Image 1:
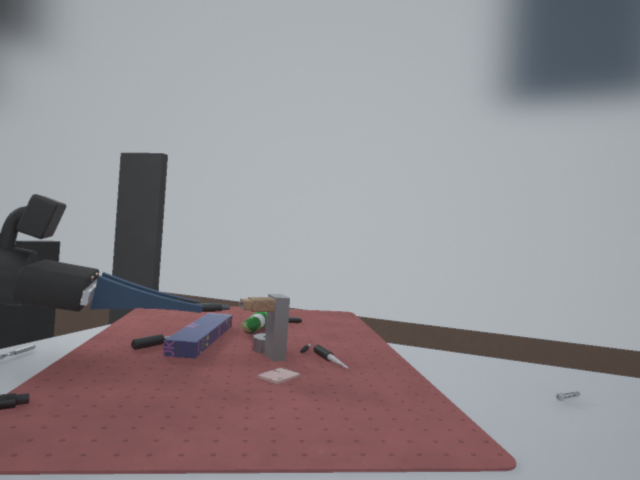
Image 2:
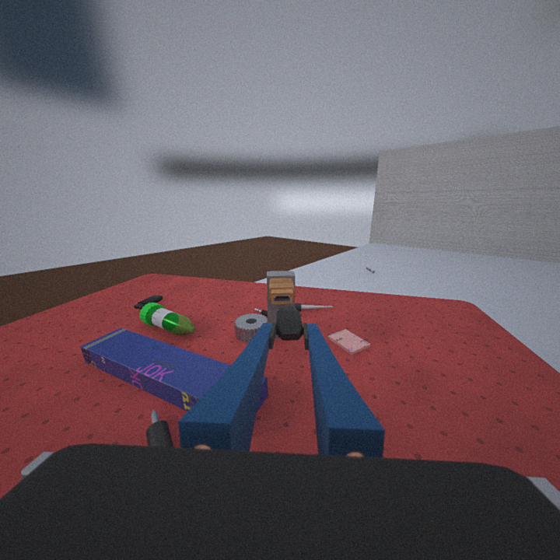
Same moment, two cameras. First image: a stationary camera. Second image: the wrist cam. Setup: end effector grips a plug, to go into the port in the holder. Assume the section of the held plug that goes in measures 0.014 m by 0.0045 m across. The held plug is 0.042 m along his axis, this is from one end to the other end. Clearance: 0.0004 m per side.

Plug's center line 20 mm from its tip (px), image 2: (288, 320)
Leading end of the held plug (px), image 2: (287, 308)
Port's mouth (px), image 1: (241, 304)
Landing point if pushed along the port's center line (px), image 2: (286, 300)
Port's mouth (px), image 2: (282, 298)
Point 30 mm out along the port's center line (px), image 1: (216, 304)
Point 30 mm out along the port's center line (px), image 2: (283, 313)
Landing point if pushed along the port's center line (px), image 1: (242, 306)
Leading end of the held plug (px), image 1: (228, 307)
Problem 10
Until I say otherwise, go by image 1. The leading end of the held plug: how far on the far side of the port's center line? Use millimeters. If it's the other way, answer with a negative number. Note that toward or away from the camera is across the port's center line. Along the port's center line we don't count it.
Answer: -3.3
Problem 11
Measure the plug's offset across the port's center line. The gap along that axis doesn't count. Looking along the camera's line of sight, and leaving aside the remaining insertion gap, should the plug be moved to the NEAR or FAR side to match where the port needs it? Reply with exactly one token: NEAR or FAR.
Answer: FAR
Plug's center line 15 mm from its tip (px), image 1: (215, 307)
